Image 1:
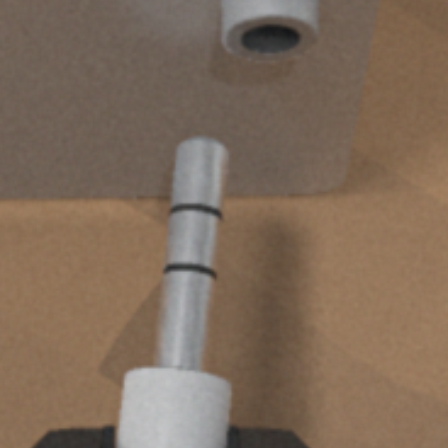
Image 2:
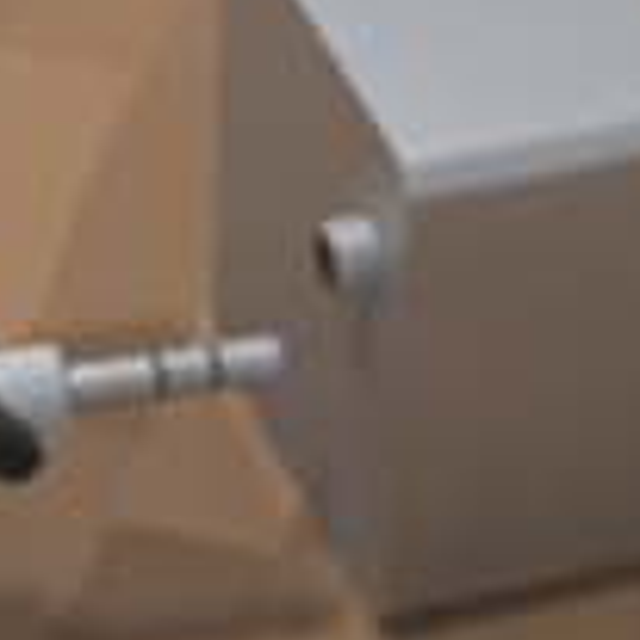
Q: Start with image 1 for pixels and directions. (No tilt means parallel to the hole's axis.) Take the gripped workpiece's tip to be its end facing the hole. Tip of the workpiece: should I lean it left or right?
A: Left.
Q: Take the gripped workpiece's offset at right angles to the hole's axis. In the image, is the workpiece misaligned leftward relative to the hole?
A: Yes
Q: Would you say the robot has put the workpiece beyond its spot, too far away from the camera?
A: Yes
